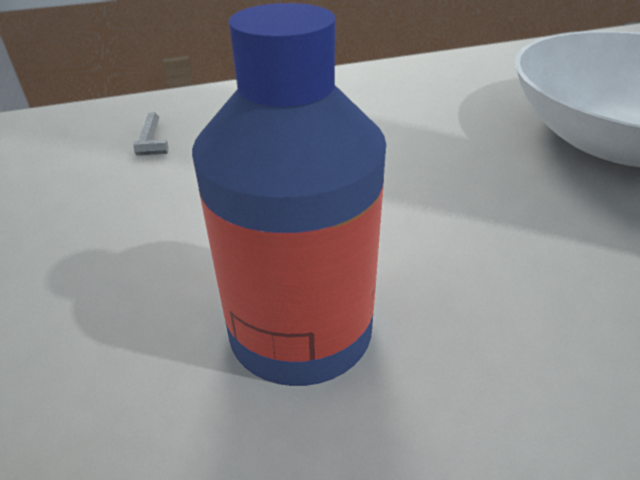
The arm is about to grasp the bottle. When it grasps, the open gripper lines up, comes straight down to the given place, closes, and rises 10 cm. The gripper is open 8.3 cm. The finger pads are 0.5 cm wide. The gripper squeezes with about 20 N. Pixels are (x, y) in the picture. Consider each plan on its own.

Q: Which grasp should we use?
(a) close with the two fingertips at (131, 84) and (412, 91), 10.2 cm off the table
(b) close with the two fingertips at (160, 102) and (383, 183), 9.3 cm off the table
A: (a)

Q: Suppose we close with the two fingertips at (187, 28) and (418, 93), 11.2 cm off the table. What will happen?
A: It's held firmly, and lifts cleanly.

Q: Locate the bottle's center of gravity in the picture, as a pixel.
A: (294, 230)
